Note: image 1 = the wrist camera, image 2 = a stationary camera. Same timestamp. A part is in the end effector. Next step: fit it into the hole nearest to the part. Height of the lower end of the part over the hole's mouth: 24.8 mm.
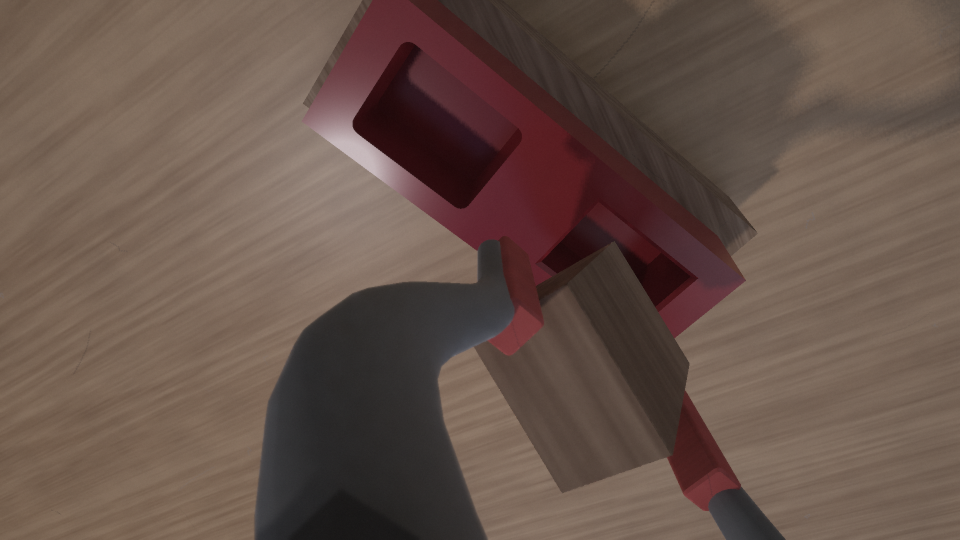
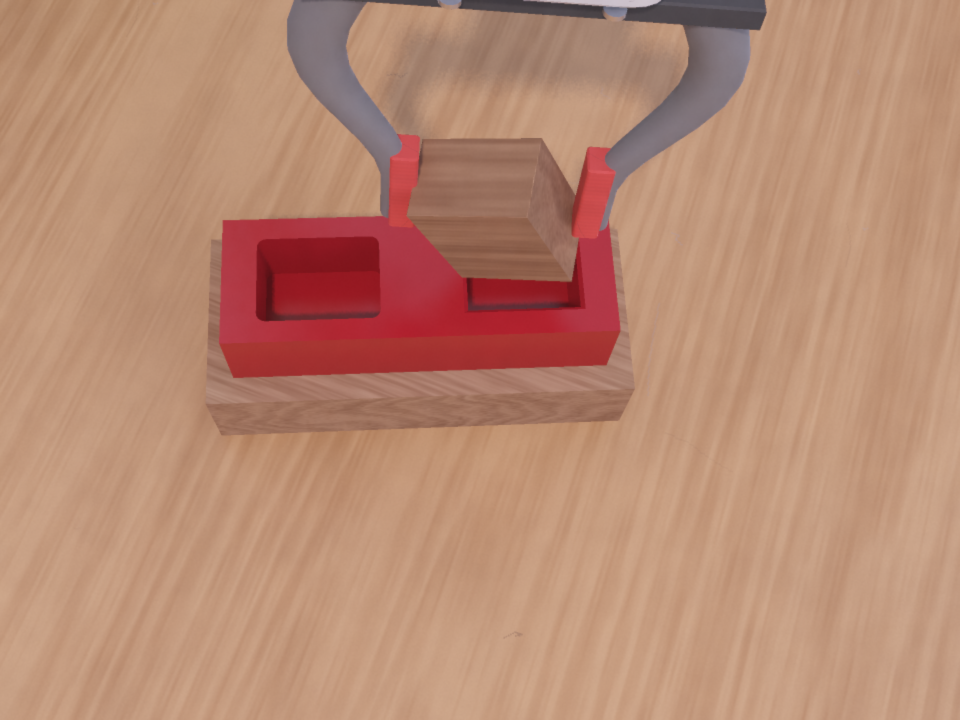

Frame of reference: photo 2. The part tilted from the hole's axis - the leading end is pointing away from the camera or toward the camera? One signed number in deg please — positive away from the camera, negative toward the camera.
5
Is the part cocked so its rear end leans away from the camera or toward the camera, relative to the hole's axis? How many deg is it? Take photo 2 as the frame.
toward, 5°
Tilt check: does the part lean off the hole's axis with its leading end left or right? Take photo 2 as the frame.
right
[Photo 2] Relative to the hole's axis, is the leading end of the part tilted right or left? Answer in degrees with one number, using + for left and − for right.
-22
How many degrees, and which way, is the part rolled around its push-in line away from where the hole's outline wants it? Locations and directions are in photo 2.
14° clockwise.
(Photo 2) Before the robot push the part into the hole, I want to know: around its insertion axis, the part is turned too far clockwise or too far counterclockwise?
Too far clockwise
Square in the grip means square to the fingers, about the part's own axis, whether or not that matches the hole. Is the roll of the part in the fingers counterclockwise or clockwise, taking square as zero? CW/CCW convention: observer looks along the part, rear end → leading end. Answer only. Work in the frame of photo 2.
clockwise
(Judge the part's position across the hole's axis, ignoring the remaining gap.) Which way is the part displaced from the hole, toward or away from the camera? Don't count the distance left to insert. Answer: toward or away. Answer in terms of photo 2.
toward
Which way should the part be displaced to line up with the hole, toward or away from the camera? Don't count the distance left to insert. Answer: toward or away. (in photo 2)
away
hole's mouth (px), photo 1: [615, 271]
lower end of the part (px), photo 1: [610, 322]
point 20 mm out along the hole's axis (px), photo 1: [623, 309]
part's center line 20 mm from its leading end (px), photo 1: [592, 350]
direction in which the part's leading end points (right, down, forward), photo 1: [0.41, -0.22, 0.89]
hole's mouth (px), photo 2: [522, 272]
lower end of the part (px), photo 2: [522, 243]
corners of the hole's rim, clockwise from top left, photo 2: [464, 239], [574, 236], [581, 305], [468, 308]
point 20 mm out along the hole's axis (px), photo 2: [528, 242]
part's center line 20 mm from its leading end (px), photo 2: [500, 213]
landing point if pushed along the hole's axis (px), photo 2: [515, 280]
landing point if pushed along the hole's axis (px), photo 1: [602, 273]
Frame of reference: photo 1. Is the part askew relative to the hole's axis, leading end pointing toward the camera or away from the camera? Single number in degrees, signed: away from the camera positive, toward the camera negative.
18
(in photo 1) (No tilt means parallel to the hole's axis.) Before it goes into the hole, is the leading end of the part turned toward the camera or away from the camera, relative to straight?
away
